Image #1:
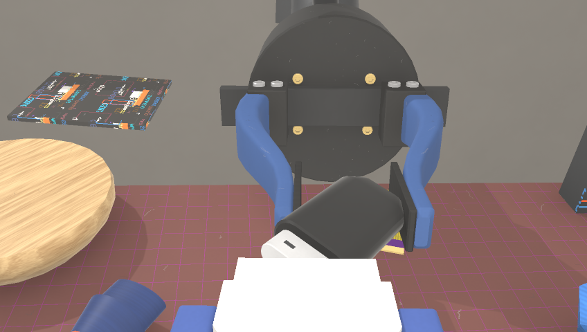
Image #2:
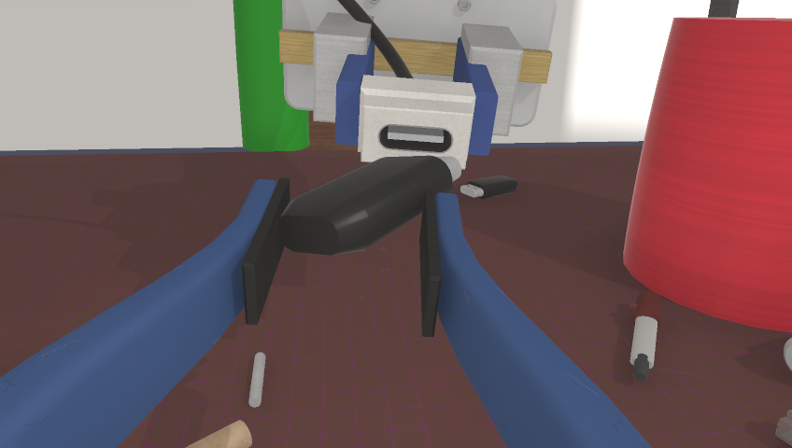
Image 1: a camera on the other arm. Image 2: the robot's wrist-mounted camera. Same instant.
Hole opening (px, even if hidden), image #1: (306,288)
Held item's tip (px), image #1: (290,270)
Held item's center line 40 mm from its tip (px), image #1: (370,203)
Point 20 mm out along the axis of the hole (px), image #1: (306,239)
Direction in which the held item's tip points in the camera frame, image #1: [-0.57, 0.34, -0.74]
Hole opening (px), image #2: (415,138)
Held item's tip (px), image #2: (429,168)
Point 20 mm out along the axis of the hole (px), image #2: (416,171)
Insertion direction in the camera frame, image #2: [0.02, -0.50, 0.87]
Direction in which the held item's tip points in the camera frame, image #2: [0.57, -0.36, 0.74]
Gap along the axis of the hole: 11.0 mm
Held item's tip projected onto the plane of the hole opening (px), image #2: (428,150)
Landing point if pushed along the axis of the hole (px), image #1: (289,300)

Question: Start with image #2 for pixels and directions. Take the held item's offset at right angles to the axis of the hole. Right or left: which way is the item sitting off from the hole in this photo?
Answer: right

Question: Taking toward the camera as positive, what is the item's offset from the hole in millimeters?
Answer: -3.6 mm

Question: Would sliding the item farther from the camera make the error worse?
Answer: Yes

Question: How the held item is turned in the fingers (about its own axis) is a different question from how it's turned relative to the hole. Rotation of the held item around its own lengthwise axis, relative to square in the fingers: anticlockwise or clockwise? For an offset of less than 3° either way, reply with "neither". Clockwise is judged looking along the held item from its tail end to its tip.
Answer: Anticlockwise

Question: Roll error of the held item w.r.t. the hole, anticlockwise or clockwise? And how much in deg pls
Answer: Anticlockwise, 19°

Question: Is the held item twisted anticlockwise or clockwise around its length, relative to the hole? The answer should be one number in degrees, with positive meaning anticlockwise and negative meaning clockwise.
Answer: +19

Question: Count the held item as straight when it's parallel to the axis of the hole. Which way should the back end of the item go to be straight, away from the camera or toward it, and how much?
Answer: Away from the camera, 6 degrees.

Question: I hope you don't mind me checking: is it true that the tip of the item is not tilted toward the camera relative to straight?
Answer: Yes

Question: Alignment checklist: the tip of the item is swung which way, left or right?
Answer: right

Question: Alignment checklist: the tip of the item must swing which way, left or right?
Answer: left
